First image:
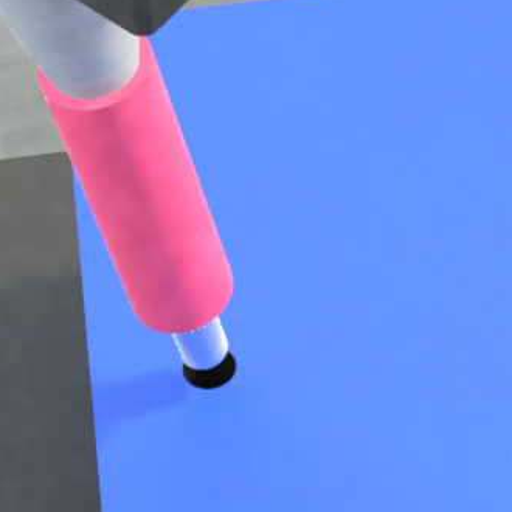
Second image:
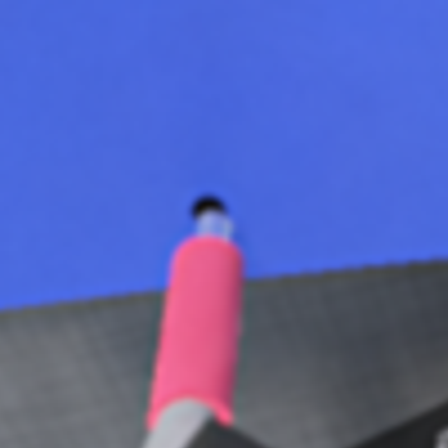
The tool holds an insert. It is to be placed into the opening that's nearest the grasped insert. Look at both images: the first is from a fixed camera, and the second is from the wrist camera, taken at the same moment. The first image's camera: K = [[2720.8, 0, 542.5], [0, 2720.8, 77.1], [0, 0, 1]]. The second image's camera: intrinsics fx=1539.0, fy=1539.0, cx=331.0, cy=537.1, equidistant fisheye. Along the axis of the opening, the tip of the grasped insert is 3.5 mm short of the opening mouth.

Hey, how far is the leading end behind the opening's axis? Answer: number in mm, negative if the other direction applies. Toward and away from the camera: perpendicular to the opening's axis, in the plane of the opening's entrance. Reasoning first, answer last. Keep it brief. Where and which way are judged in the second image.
The second image: leading end at (214, 224), opening at (208, 211)
The first image: leading end at (204, 350), opening at (209, 367)
Let g be the gap along the axis, d the offset away from the second image's camera, and s the offset to the right in the second image
s ≈ 1.0 mm
In the second image it looks 1.3 mm out along the axis: 0.45 g + 0.9 d - 0.01 s = 1.3
In the first image it looks -0.2 mm across the axis (right is positive): -0.9 d - 0.44 s = -0.2
Solving: g = 3.4 mm, d = -0.3 mm
=> -0.3

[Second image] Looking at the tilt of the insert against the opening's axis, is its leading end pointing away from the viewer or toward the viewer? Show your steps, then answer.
If it were straight, the insert would be seen about 27° from end-on
It's seen about 33° from end-on
Its rear end leans 33 - 27 = 6° away from the viewer, so its leading end points toward the viewer
=> Toward

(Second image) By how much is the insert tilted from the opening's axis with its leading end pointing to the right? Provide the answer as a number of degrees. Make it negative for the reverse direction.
-5
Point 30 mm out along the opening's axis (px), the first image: (171, 106)
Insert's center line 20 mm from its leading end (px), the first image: (144, 192)
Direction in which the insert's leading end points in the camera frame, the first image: [0.11, 0.62, 0.77]
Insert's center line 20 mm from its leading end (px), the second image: (201, 332)
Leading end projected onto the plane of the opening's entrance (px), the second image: (218, 211)
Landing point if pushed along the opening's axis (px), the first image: (208, 378)

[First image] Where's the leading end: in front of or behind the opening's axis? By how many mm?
1.0 mm in front
